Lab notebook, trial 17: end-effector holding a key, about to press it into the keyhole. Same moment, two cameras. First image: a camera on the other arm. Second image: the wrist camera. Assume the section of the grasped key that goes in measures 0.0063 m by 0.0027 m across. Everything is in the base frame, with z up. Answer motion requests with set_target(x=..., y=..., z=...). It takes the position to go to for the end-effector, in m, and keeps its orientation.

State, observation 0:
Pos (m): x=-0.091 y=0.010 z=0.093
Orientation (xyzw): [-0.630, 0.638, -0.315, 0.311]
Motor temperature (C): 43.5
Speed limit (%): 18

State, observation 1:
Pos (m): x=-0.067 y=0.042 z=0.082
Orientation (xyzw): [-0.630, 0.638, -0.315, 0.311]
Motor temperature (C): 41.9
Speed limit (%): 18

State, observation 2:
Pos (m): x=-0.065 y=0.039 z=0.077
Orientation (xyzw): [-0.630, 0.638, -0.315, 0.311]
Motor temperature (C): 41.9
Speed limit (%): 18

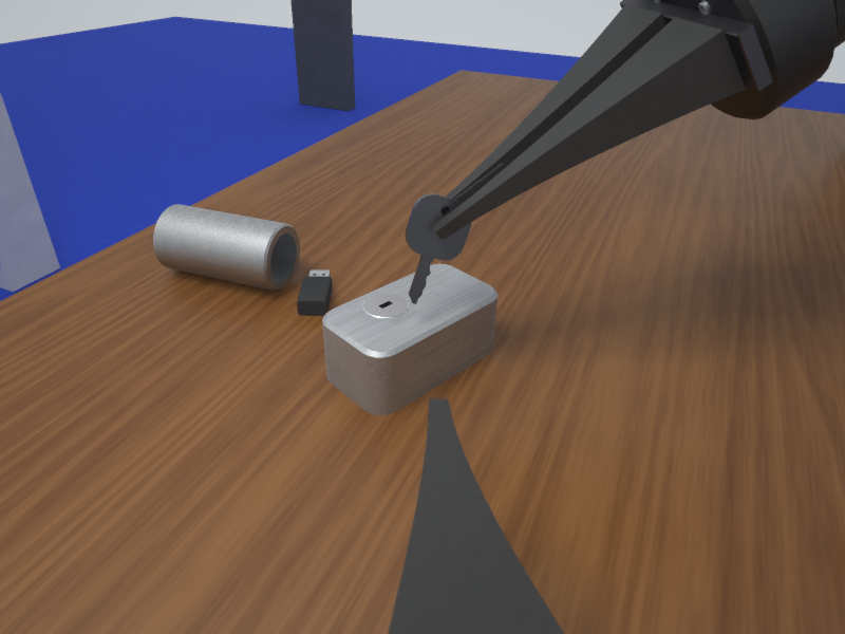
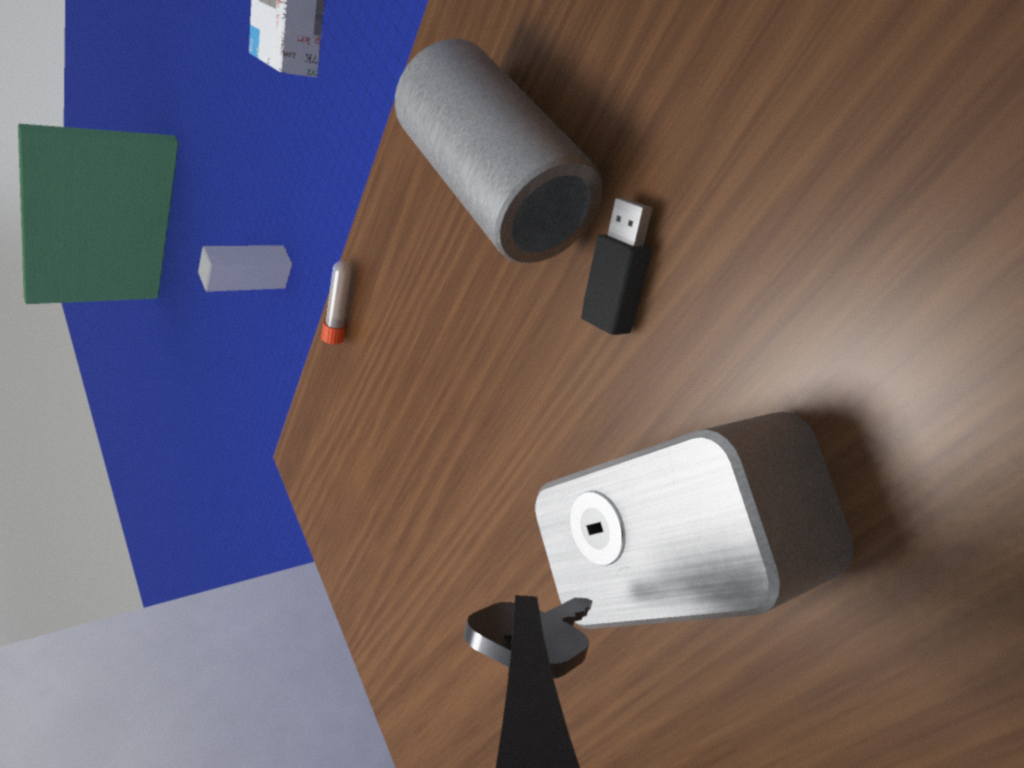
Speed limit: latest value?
18%
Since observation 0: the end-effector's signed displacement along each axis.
x=0.026 y=0.029 z=-0.016
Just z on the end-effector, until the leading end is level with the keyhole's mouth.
set_target(x=-0.065, y=0.039, z=0.067)
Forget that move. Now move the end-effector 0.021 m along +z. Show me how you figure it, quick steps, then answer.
Now at x=-0.065 y=0.039 z=0.077
Move by x=0.000 y=0.000 z=0.021
x: -0.065 + 0.000 = -0.065
y: 0.039 + 0.000 = 0.039
z: 0.077 + 0.021 = 0.098
Answer: set_target(x=-0.065, y=0.039, z=0.098)
